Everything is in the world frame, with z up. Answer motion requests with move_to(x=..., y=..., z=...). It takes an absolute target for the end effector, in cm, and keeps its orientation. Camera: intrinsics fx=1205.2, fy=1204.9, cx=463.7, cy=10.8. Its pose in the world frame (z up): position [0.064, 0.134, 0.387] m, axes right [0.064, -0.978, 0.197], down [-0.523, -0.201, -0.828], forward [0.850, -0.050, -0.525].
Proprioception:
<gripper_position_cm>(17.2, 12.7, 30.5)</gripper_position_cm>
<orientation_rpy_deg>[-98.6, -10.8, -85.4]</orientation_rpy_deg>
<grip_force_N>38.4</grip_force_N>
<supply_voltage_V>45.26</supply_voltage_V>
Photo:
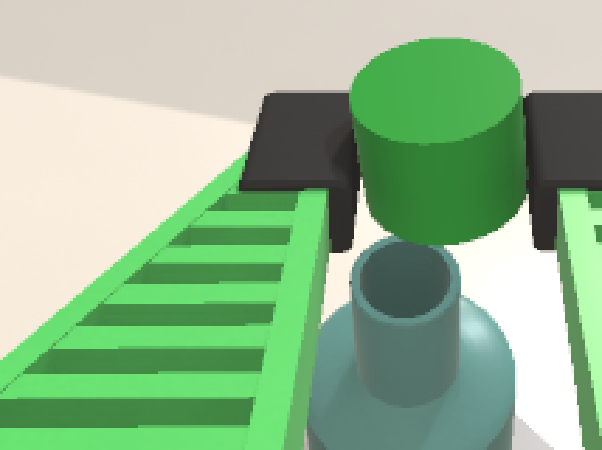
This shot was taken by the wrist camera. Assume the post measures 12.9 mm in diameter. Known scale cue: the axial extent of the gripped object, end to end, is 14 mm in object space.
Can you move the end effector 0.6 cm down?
move_to(x=17.2, y=12.7, z=29.9)

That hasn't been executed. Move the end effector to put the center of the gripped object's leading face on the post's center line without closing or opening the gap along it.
move_to(x=17.0, y=13.1, z=30.4)
